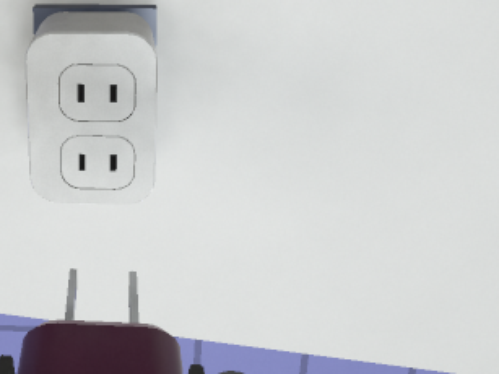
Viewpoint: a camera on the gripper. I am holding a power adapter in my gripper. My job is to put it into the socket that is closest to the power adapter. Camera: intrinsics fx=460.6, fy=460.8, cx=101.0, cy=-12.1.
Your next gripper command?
Swing the power adapter's back end 9.0° to the near side, pivoting on its tip. Move the power adapter 6 mm left and 3 mm to the near side. Then push it straight in.
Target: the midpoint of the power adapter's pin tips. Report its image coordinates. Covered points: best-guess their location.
[102, 279]
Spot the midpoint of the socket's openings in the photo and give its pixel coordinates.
[97, 93]
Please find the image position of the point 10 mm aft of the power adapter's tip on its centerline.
[101, 327]
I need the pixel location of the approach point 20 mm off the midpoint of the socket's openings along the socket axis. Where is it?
[94, 118]
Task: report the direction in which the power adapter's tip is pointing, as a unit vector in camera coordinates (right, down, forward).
[0.03, -0.36, 0.93]
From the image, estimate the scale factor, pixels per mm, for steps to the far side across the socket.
2.3
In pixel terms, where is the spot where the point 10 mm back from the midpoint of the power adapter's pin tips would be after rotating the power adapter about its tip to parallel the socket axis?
[101, 321]
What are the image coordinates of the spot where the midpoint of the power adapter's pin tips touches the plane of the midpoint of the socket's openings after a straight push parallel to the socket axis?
[110, 100]
